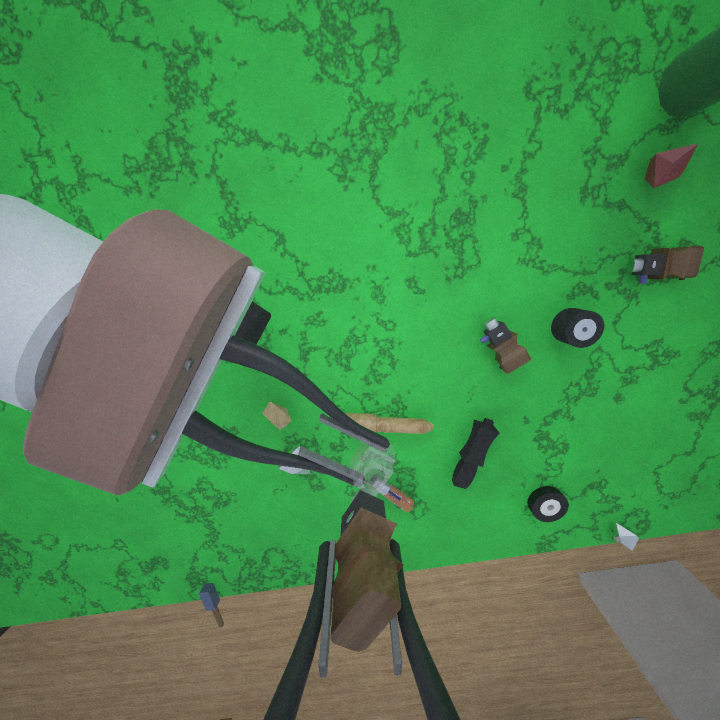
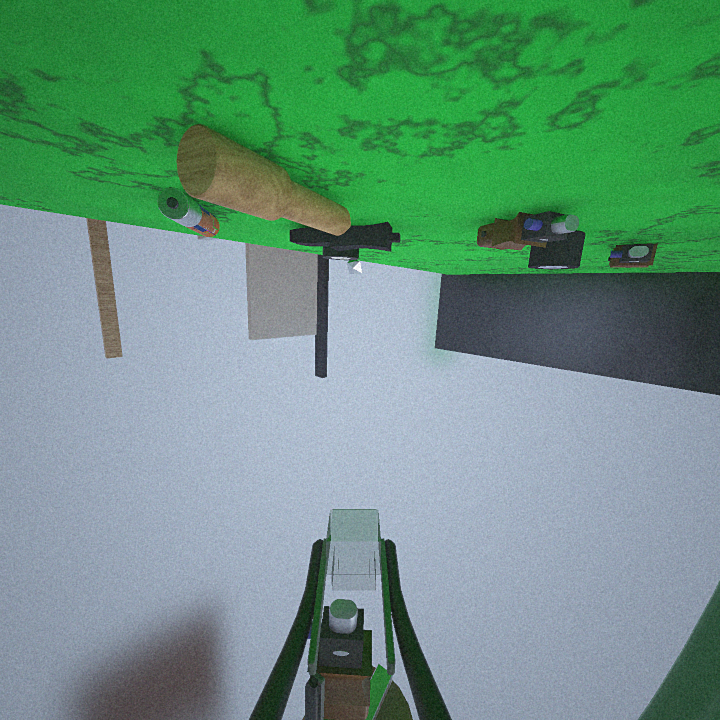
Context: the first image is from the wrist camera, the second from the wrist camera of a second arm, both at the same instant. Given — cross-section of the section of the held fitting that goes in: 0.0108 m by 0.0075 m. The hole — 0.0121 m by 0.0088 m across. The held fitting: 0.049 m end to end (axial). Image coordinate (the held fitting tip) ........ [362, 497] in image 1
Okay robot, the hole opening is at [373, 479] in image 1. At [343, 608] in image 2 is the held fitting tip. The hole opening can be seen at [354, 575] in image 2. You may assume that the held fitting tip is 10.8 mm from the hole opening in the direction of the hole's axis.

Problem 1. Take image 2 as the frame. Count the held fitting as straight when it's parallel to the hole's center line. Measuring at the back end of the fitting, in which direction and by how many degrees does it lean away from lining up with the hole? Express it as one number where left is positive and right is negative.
+2.8°
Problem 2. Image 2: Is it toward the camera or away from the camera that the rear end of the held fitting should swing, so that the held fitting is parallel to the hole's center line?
Toward
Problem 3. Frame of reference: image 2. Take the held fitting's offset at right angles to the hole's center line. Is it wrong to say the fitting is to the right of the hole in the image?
Yes
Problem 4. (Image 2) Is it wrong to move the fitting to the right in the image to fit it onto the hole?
No
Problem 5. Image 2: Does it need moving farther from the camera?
Yes.
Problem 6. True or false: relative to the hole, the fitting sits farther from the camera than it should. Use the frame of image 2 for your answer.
False
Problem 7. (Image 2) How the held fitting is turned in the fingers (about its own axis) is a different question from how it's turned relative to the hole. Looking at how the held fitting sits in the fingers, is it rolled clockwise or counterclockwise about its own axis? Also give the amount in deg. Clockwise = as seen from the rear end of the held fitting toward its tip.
Clockwise, 31.0 degrees
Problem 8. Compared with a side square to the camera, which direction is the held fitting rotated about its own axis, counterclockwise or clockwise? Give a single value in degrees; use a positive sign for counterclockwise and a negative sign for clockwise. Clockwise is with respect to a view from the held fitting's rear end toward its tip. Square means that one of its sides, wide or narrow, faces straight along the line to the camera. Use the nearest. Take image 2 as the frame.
1.8
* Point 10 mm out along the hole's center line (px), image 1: [374, 493]
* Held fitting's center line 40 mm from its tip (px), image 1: [364, 589]
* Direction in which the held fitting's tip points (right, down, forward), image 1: [-0.01, -0.31, 0.95]
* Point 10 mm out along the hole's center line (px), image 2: [354, 596]
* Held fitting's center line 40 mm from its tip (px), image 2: [339, 683]
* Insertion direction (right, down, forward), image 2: [0.00, -0.98, -0.22]
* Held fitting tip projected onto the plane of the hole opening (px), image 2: [343, 585]
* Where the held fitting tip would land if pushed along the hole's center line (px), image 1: [362, 481]
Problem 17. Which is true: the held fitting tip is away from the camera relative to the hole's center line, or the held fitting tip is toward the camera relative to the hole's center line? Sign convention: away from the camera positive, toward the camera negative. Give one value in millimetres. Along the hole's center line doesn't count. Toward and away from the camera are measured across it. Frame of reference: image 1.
1.1
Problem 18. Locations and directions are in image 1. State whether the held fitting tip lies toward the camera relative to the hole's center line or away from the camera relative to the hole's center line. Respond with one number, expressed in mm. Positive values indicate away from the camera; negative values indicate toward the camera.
1.1
